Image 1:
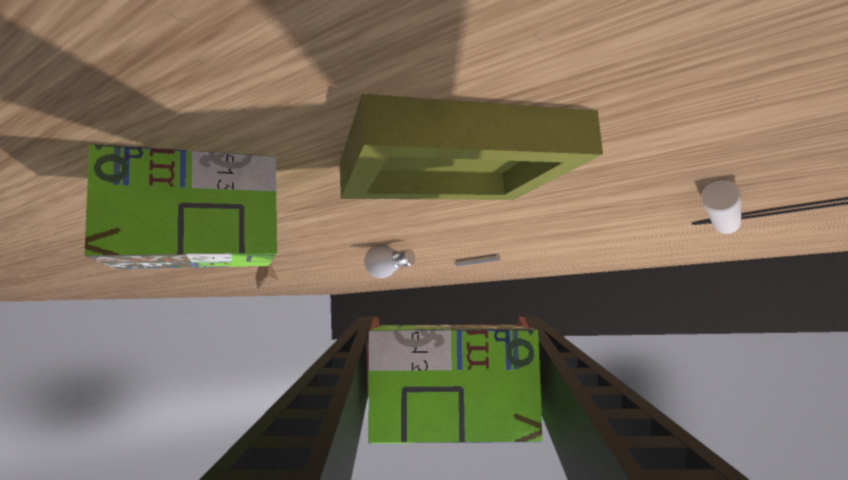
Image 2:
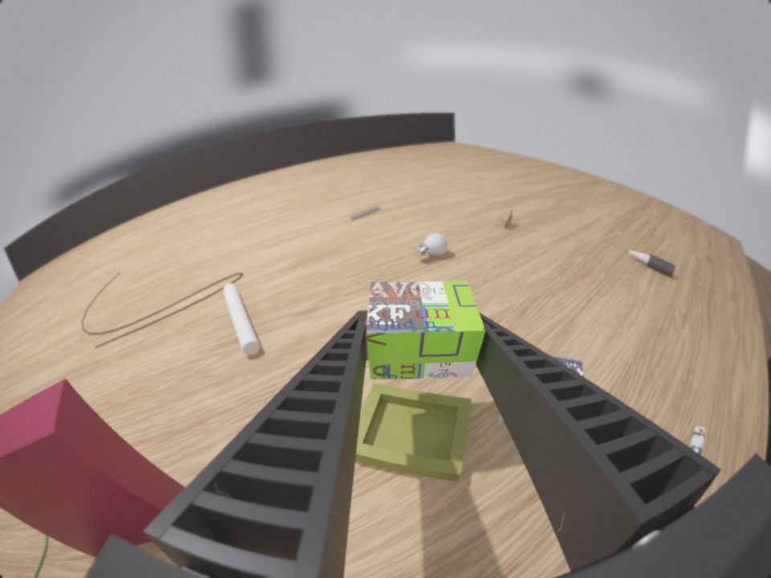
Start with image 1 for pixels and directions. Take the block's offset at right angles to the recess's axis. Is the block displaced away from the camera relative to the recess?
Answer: Yes
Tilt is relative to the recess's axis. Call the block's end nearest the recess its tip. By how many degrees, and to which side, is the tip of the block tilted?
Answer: 3° to the right
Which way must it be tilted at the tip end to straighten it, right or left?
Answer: left
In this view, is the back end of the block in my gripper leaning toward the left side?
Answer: Yes
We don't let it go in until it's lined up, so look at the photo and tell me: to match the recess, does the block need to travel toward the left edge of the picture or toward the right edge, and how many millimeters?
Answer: Toward the right edge, 5.0 mm
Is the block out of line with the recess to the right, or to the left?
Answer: left
